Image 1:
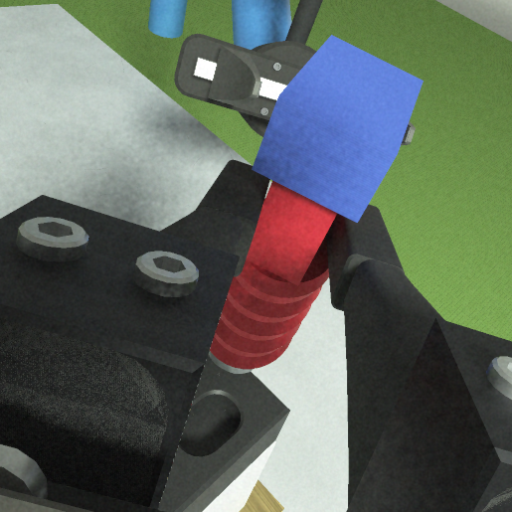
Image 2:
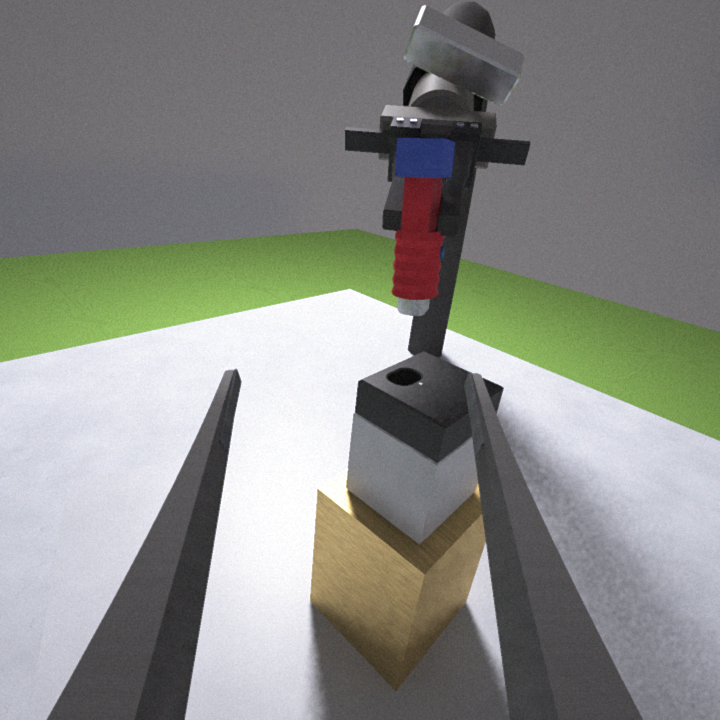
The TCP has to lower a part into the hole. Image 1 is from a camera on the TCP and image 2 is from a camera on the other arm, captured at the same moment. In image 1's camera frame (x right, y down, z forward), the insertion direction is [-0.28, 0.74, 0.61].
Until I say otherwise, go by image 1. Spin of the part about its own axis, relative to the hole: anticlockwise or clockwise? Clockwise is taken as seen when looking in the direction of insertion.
Anticlockwise
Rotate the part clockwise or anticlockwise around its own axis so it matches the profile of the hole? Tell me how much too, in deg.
Clockwise, 23 degrees
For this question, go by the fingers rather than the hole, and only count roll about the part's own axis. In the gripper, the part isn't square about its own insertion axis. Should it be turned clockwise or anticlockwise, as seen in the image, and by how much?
anticlockwise, 10°
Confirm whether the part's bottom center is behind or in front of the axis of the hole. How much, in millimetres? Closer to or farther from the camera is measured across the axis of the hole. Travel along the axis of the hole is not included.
Behind, 1.8 mm
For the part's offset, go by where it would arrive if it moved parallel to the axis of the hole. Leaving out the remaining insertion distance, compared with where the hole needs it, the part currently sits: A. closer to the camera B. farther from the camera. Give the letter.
B
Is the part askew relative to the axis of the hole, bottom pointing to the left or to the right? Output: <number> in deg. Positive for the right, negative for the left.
-4
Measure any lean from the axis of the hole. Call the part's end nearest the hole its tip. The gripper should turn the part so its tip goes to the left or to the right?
So the tip goes to the right.
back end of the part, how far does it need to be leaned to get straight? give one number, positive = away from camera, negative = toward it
+2°
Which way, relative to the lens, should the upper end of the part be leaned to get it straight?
Away from the lens
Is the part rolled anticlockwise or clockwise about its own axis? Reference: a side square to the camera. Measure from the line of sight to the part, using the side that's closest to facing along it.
Clockwise
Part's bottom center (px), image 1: (239, 339)
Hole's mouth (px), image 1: (208, 421)
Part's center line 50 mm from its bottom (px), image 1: (300, 212)
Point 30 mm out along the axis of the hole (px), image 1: (225, 368)
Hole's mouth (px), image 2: (404, 376)
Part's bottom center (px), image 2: (413, 310)
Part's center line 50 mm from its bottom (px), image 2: (421, 213)
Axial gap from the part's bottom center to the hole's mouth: 42.1 mm
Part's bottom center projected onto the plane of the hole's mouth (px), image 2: (402, 377)
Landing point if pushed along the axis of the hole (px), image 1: (213, 417)
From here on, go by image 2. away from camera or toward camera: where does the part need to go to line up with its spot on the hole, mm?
away from camera, 1.8 mm
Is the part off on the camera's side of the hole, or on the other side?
the camera's side
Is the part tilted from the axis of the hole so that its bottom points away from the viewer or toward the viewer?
Toward
